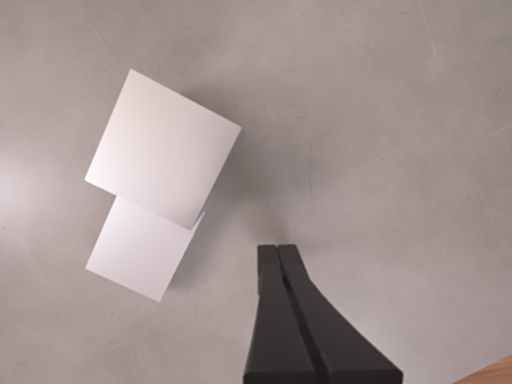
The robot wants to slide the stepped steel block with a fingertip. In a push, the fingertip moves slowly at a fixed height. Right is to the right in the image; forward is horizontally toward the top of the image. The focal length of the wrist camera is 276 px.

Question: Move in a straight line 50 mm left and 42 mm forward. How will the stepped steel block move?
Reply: It slides along with almost no turn.

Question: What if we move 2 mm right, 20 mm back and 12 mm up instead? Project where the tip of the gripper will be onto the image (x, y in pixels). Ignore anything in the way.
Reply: (282, 303)

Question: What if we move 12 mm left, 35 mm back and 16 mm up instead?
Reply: (251, 337)
